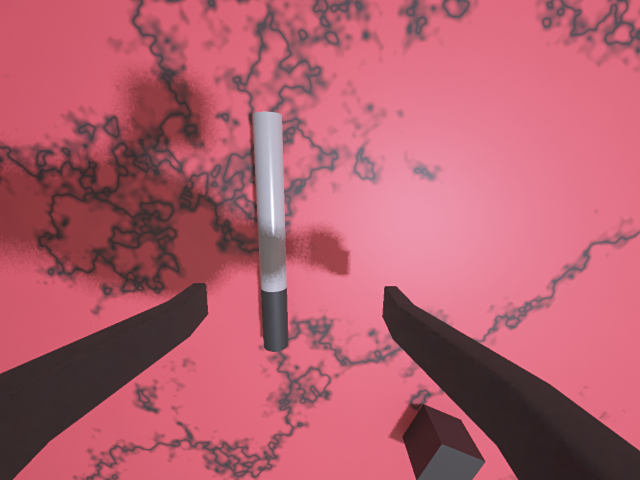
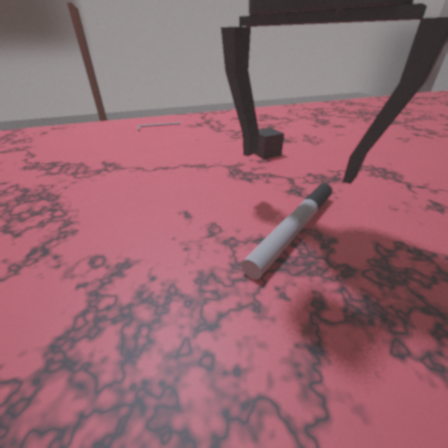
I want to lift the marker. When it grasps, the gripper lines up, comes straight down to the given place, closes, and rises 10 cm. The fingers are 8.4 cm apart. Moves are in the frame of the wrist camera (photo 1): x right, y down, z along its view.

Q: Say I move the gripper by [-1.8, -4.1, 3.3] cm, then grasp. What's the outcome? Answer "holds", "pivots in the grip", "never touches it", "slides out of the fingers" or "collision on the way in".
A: holds

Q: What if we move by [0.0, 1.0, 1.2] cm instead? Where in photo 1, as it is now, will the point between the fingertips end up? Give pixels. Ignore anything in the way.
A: [297, 314]

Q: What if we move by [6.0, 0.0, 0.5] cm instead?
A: [416, 297]

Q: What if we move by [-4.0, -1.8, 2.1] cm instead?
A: [225, 260]

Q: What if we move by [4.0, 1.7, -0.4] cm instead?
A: [382, 340]
